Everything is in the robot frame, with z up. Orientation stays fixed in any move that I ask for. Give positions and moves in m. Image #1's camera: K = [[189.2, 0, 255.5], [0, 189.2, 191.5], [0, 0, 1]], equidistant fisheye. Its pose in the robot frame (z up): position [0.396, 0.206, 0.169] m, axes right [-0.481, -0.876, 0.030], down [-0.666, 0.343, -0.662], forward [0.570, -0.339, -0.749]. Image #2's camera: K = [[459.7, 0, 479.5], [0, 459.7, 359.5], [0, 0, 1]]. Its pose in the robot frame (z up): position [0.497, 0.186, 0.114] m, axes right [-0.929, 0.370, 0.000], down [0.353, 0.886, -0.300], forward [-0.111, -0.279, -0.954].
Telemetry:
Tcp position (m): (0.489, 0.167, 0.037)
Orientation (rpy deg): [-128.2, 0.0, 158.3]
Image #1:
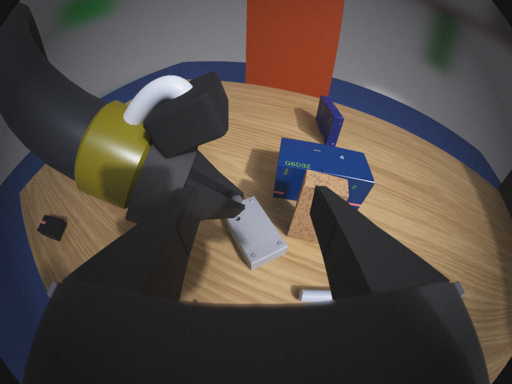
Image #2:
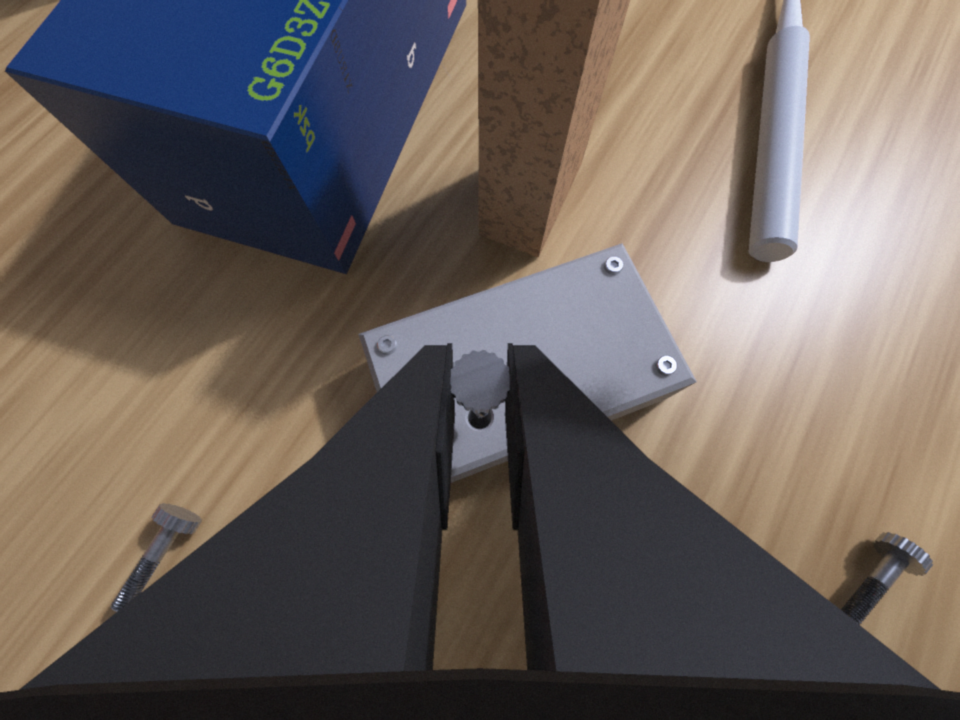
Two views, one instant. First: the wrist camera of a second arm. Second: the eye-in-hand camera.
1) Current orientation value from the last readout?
[-128.2, 0.0, 158.3]

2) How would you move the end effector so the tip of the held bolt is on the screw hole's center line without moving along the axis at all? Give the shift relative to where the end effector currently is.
(0.000, 0.000, 0.000)
